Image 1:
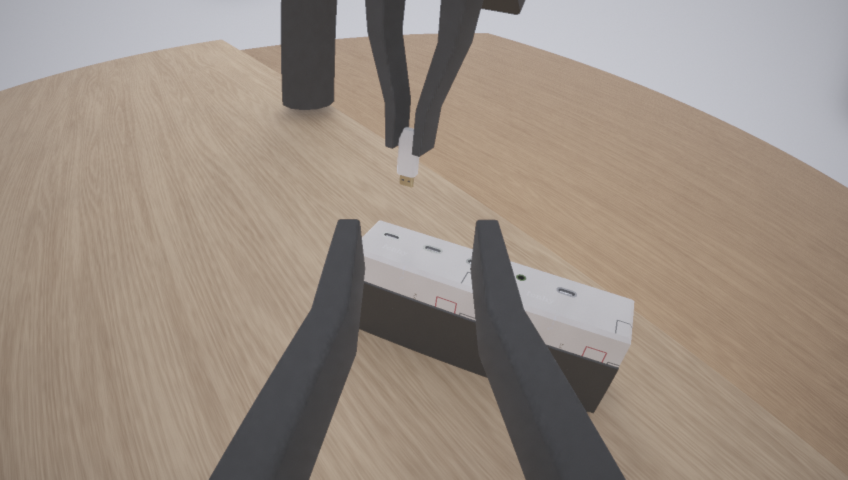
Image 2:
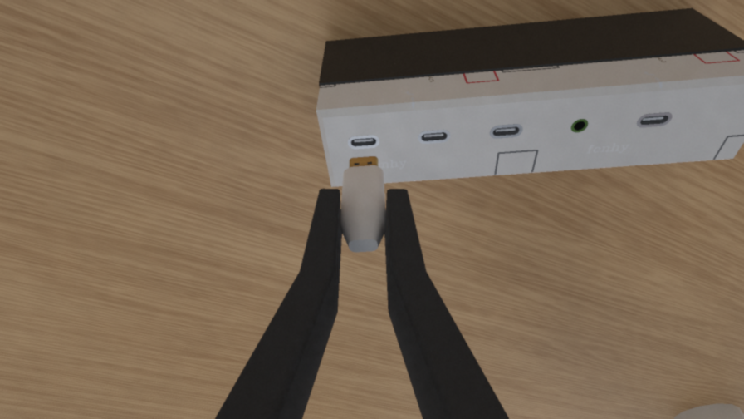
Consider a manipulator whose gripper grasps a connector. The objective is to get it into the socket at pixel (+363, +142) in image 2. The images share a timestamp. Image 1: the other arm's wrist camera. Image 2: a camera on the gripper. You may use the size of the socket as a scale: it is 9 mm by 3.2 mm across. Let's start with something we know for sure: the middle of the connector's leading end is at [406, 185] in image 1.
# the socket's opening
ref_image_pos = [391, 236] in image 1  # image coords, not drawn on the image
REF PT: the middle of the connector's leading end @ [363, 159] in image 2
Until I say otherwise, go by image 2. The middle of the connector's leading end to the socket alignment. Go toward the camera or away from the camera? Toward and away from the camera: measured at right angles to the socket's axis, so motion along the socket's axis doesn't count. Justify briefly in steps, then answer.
Image 2: leading end at [363, 159], socket at [363, 142]
Image 1: leading end at [406, 185], socket at [391, 236]
Let g be the gap along the axis, d the offset away from image 2's camera, and s the offset to the right in image 2
s ≈ 0.0 mm
In image 2 it looks 5.0 mm out along the axis: 0.58 g + 0.82 d = 5.0
In image 1 it looks 28.0 mm out along the axis: 0.83 g - 0.48 d - 0.29 s = 28.0
Solving: g = 26.4 mm, d = -12.6 mm
=> away
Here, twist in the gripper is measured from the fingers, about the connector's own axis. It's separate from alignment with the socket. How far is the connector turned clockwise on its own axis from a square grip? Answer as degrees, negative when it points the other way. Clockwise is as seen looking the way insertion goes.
-6
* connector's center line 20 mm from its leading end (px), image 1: [408, 151]
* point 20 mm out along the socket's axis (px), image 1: [393, 204]
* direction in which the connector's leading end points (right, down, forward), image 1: [-0.08, 0.82, 0.56]
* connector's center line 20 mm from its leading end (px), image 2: [363, 208]
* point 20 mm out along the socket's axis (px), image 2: [363, 178]
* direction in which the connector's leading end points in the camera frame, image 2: [-0.01, -0.69, 0.72]
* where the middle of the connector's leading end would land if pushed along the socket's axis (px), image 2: [363, 110]
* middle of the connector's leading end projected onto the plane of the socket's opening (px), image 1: [403, 226]
